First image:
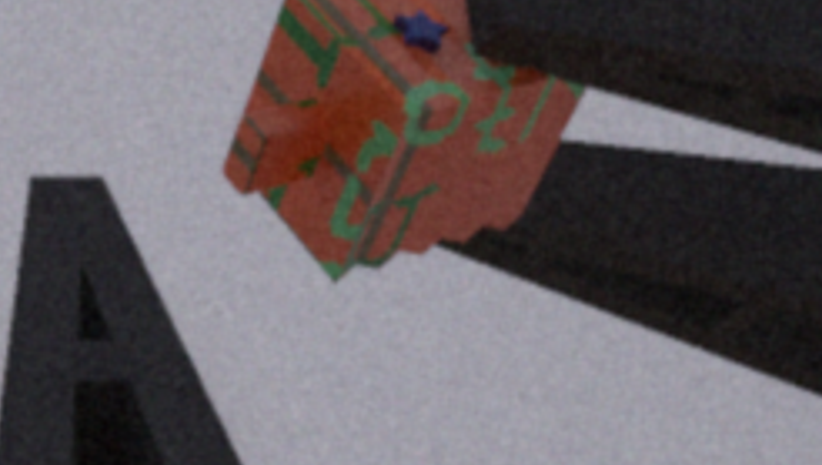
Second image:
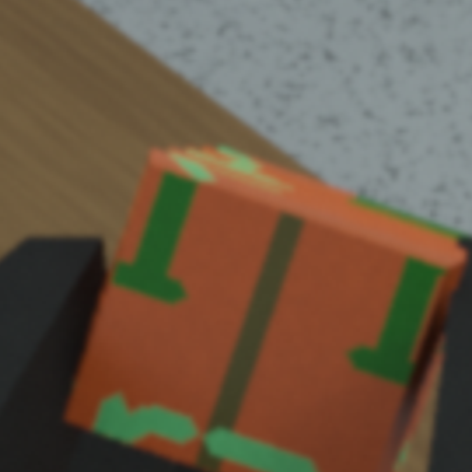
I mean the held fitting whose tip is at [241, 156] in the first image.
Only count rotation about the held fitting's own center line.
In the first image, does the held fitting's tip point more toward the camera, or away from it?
Toward

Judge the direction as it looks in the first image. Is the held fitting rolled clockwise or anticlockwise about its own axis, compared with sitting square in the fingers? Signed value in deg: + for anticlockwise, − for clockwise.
19
